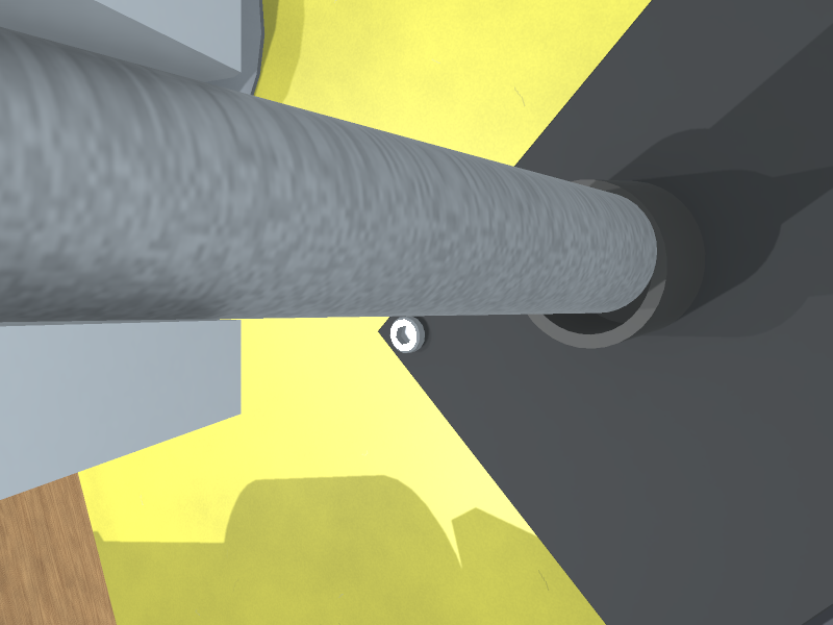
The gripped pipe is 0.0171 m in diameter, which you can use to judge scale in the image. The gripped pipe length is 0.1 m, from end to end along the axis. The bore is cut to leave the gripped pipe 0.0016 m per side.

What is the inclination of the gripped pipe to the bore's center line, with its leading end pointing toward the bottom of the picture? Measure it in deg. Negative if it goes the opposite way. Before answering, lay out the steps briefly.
Leading end at (597, 252)
50 mm back along its center line: (401, 228)
If it were straight, that would be at (385, 276)
The difference has a component of 45.8 px toward the top of the picture
At about 10.26 px/mm, that's 45.8 / 10.26 = 4.5 mm
Its tail end leans asin(4.5 / 50) = 5° that way, so its leading end points toward the bottom of the picture
Answer: 5

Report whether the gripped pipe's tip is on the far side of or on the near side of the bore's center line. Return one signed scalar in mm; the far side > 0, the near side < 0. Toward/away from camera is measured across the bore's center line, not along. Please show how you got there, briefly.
Leading end at (597, 252), bore at (585, 264)
Gap along the axis ≈ 1.0 mm
Pushed straight in, it lands at (600, 252)
Its miss has a component of 17.2 px to the near side
Scale that way ≈ 6.48 px/mm
Offset = 17.2 / 6.48 = 2.7 mm
Answer: -2.7

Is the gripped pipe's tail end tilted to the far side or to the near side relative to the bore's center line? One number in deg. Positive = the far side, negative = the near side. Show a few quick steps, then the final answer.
If it were straight, the gripped pipe would be seen about 24° from end-on
It's seen about 22° from end-on
Its tail end leans 24 - 22 = 2° to the near side, so its leading end points to the far side
Answer: -2

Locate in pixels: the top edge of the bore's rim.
(576, 194)

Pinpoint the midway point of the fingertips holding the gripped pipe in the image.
(178, 202)

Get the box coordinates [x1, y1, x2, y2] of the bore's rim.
[523, 194, 652, 334]

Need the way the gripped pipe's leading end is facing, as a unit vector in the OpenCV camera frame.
[0.55, 0.00, 0.84]
